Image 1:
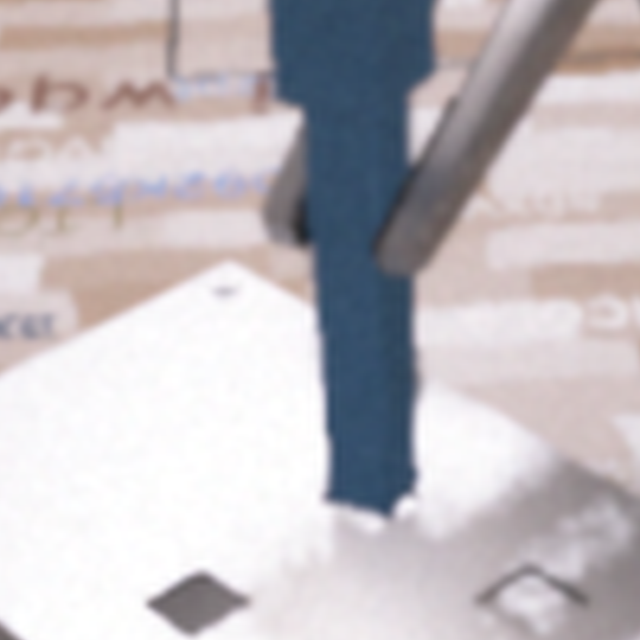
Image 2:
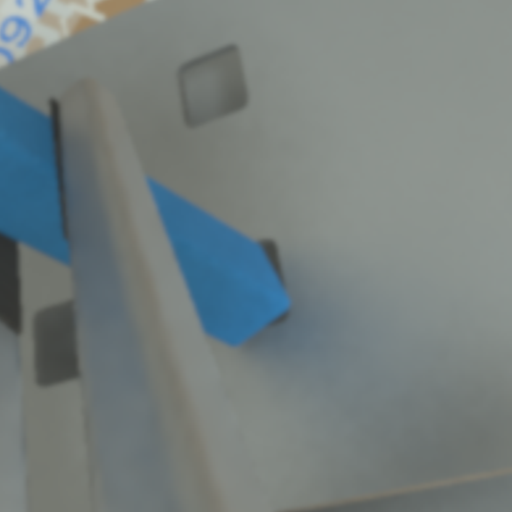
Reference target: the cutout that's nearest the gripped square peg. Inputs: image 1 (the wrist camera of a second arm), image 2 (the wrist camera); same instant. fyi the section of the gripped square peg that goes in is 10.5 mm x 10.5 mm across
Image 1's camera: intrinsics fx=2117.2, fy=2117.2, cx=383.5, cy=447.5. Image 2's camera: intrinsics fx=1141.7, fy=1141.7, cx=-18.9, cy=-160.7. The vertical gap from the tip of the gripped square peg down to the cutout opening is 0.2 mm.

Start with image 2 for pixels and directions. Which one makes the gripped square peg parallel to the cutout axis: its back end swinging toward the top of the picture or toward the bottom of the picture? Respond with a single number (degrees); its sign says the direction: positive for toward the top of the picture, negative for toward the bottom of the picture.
0
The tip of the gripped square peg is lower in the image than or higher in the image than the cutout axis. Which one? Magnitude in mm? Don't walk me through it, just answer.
Lower, 0.8 mm
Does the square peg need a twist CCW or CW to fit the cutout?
It needs a 19° twist CW.
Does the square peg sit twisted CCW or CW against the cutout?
It sits twisted 19° CCW.
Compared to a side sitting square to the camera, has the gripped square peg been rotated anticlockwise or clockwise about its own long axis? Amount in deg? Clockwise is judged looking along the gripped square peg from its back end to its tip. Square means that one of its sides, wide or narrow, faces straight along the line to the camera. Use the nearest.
Clockwise, 32°
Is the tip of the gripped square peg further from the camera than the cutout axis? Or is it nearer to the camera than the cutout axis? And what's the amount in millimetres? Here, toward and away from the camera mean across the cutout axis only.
Nearer, 0.7 mm
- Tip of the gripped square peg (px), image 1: (373,494)
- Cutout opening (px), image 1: (368,498)
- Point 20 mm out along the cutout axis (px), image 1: (363,380)
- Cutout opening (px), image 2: (245,287)
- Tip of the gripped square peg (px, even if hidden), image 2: (246,295)
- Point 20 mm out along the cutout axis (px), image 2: (164,242)
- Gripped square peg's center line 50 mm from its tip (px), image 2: (13,166)
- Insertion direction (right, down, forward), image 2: [0.64, 0.51, 0.57]
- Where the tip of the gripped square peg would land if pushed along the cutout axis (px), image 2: (247,295)
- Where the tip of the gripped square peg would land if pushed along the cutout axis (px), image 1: (373,495)
